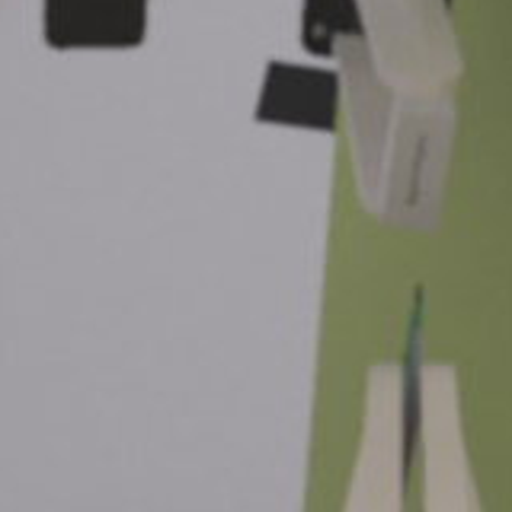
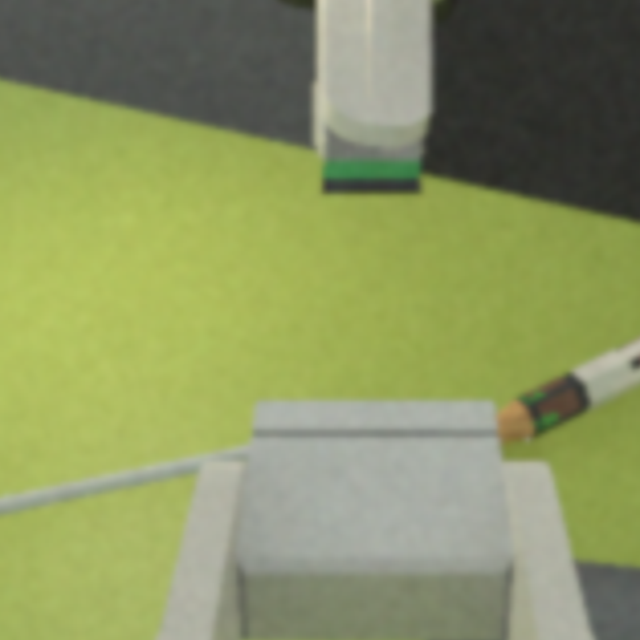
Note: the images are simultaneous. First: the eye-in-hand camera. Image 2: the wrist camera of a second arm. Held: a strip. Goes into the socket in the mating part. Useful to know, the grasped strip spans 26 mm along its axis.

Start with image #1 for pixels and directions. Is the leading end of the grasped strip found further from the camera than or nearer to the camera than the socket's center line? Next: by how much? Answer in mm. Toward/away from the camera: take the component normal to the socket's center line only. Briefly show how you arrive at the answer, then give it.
Image #1: leading end at (410, 328), socket at (417, 172)
Image #2: leading end at (371, 193), socket at (375, 439)
Let g be the gap along the axis, d the offset away from image #1's camera, and s the offset to the right in image #1
s ≈ -1.7 mm
In image #1 it looks 26.2 mm out along the axis: 0.5 g + 0.87 d + 0.01 s = 26.2
In image #2 it looks 40.5 mm out along the axis: 0.73 g - 0.11 d - 0.68 s = 40.5
Solving: g = 53.8 mm, d = -0.8 mm
Final answer: 0.8 mm nearer
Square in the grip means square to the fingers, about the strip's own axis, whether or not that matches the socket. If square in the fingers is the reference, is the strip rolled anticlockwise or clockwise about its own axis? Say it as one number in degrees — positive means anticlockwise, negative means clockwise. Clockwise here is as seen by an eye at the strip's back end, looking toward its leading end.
-9
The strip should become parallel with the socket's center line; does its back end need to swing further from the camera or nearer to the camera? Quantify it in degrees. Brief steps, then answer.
If it were straight, the strip would be seen about 40° from end-on
It's seen about 40° from end-on
Its back end leans 40 - 40 = 0°
Final answer: 0°
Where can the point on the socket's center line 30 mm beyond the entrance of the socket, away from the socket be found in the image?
(418, 249)
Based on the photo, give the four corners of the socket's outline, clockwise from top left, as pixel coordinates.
(418, 136), (427, 137), (415, 208), (407, 207)
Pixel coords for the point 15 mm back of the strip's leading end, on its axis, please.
(411, 394)
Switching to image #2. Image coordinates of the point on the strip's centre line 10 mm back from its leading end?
(371, 162)
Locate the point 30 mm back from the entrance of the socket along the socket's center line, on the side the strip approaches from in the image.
(375, 290)
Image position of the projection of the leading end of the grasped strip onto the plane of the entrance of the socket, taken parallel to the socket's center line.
(370, 428)
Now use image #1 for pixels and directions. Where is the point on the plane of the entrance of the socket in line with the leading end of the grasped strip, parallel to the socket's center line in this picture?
(409, 169)
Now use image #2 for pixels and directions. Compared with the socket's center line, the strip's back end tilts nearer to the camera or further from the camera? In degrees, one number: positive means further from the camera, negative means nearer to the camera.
0
